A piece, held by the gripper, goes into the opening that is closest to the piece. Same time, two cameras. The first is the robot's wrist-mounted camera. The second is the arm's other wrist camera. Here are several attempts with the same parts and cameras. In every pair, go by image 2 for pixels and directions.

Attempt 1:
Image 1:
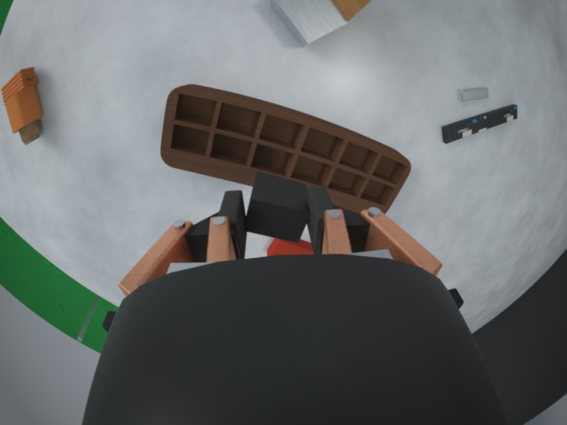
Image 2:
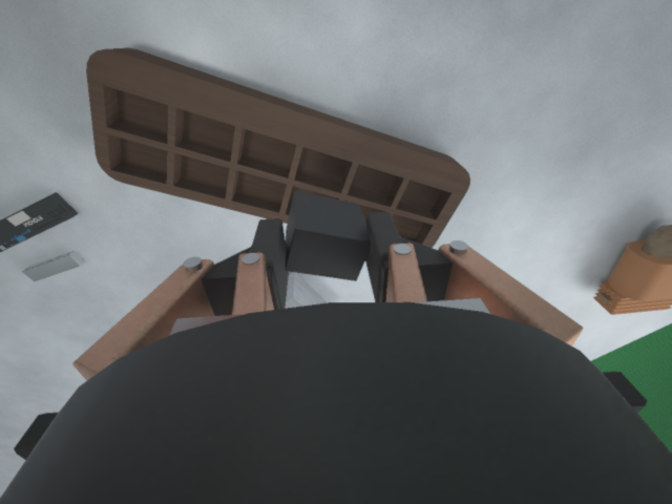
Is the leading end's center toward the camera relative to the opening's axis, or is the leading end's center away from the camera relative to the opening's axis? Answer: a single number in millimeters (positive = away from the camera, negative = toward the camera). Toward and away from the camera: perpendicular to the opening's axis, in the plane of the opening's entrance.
1.1
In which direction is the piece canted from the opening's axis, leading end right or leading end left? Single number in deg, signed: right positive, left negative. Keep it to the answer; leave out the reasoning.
-3.0
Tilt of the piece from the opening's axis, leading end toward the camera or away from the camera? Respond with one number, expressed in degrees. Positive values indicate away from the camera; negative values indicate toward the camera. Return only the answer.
-0.9
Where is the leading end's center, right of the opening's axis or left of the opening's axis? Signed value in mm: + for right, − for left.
-1.7
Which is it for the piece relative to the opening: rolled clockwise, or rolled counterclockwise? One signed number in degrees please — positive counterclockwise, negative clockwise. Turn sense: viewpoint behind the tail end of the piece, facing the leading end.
2.2
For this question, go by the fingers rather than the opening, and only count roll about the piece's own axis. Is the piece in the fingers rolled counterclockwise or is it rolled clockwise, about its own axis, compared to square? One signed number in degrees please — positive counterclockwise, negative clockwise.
-18.2
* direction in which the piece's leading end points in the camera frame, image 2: [-0.11, -0.58, 0.81]

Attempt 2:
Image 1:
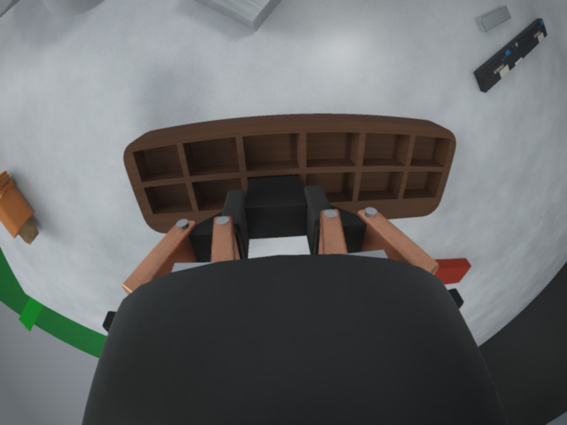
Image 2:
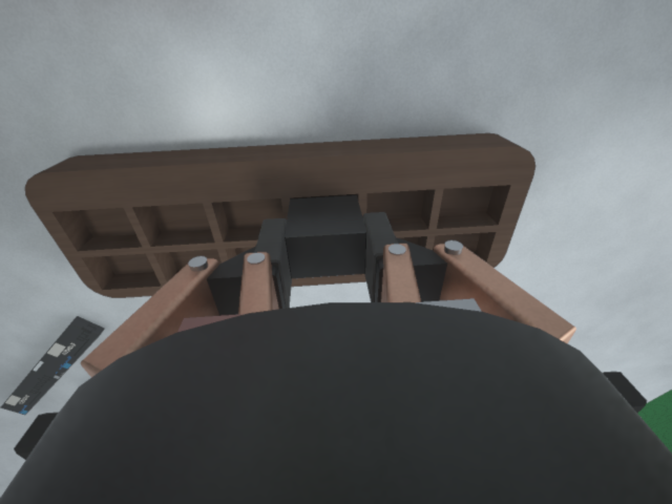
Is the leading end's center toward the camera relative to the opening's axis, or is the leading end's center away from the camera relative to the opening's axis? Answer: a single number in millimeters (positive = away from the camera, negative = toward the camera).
-0.1
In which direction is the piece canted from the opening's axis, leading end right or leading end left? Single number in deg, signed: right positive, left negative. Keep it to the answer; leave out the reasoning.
0.0
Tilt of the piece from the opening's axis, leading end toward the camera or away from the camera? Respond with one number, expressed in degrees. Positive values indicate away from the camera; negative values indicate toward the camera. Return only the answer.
-0.1
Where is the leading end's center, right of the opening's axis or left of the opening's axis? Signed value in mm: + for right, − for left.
-0.4
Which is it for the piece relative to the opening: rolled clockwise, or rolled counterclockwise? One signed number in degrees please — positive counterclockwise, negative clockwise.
0.0
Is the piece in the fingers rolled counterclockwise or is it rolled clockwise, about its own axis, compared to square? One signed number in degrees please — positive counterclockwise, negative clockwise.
0.0
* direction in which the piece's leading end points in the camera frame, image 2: [-0.05, -0.57, 0.82]

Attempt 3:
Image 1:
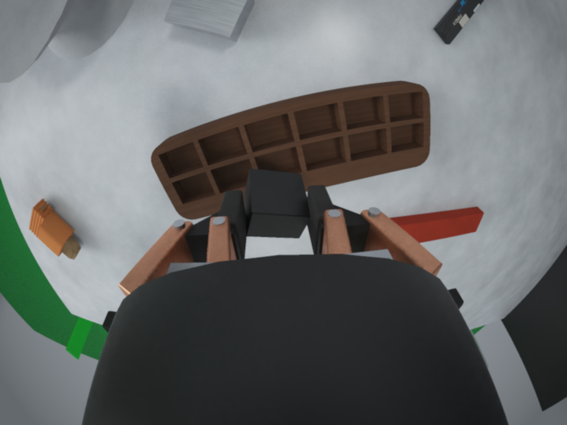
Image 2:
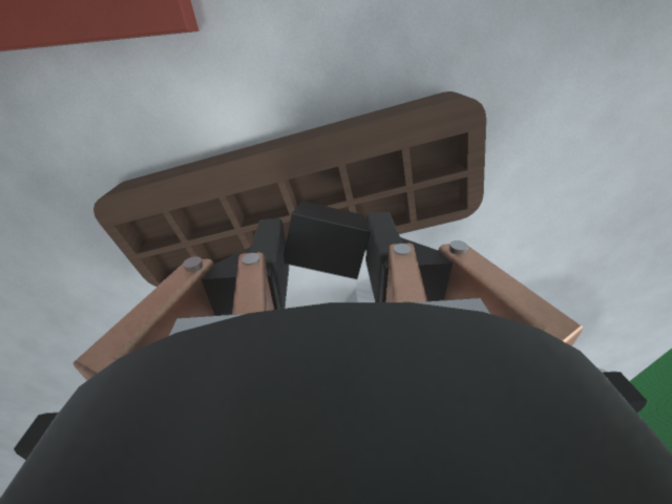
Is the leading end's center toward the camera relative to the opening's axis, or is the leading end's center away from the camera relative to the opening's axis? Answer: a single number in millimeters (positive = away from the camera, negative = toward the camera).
3.0
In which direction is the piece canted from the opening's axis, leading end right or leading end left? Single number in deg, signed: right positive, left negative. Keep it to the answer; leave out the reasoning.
3.7
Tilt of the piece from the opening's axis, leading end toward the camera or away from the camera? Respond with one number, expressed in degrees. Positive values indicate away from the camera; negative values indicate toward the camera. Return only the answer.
17.2
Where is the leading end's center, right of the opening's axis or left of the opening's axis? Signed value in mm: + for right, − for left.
4.6
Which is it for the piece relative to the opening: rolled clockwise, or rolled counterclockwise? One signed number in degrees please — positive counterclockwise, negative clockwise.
-27.3
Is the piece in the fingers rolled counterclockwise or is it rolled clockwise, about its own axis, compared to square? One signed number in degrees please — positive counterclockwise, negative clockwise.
-15.9
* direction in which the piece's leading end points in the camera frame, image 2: [0.02, -0.30, 0.95]
